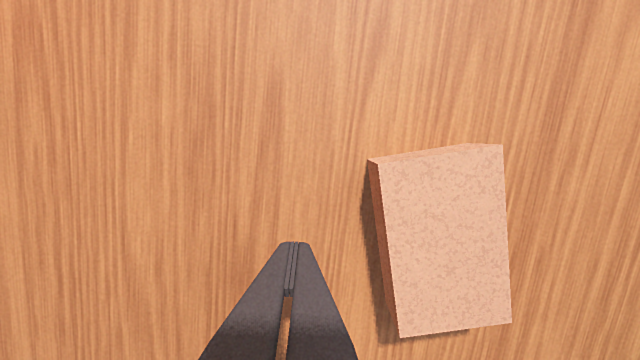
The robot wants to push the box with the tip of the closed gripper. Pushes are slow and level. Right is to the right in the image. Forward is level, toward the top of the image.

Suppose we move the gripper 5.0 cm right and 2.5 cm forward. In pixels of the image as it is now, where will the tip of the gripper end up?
(425, 182)

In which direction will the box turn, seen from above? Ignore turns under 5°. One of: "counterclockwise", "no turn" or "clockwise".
clockwise

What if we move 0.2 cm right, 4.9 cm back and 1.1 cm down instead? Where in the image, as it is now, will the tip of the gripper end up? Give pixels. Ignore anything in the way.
(303, 334)

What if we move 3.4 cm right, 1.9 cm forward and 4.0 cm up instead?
(422, 238)

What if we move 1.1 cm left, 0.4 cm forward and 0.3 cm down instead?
(268, 234)

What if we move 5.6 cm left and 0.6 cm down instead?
(164, 238)

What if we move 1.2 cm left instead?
(264, 245)
